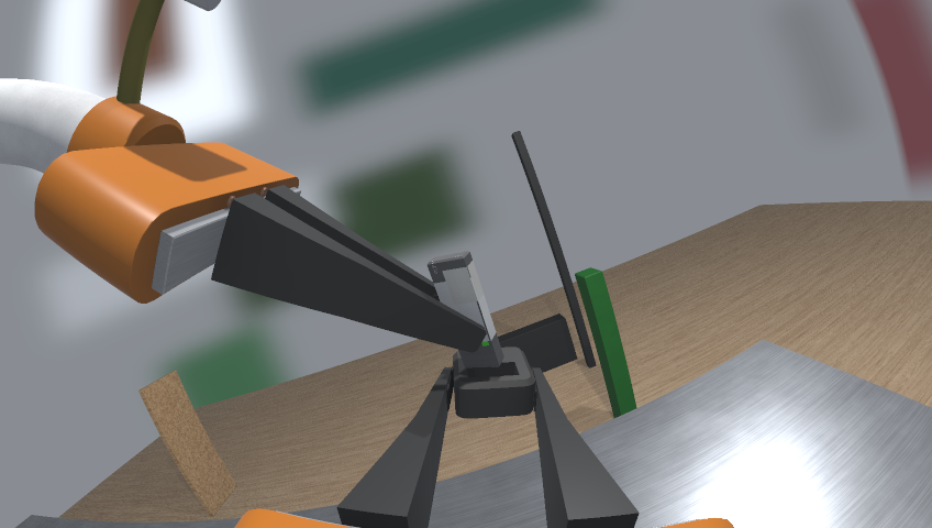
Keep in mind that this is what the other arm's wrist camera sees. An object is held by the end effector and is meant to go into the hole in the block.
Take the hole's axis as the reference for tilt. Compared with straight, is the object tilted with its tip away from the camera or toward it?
It's tilted with its tip away from the camera.
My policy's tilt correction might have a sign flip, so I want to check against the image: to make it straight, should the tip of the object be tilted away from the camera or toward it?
The tip should be tilted toward the camera.
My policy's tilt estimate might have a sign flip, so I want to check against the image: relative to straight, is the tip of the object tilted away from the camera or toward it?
The tip is tilted away from the camera.
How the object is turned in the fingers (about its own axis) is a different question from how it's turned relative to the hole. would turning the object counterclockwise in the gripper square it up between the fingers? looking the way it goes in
yes
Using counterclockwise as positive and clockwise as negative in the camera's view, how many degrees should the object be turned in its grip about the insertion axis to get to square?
+27°
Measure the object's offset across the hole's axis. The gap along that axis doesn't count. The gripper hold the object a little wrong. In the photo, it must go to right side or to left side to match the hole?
Right side
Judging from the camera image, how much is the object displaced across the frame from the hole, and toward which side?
3.7 mm toward the left
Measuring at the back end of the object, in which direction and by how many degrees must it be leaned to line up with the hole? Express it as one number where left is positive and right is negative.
-17°
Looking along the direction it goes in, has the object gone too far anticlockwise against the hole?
No
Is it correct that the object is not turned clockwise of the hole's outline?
No
